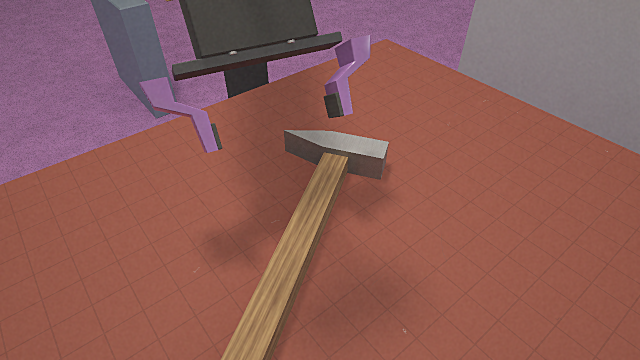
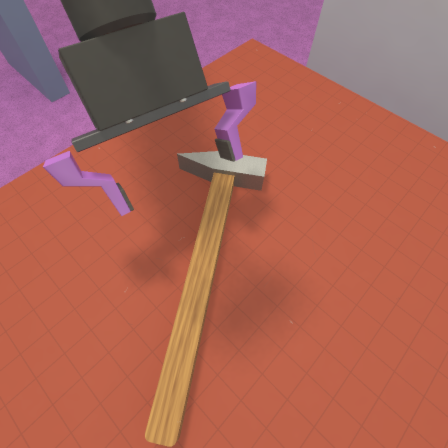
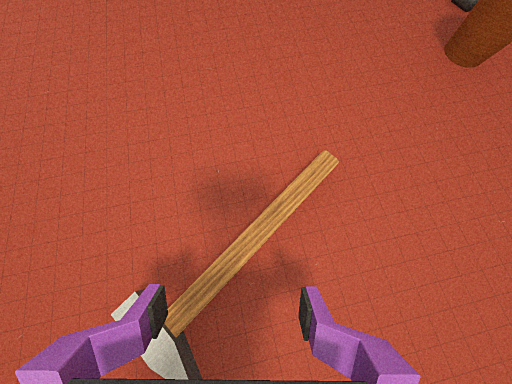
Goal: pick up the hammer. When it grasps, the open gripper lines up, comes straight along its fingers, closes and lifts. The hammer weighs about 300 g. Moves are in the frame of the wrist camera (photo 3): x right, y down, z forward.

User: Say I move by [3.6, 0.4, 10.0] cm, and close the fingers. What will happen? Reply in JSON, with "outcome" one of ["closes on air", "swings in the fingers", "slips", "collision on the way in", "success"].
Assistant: {"outcome": "collision on the way in"}

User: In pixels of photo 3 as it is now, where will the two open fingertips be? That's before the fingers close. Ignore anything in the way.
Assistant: [243, 251] and [313, 253]

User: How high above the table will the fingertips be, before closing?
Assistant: -2.0 cm
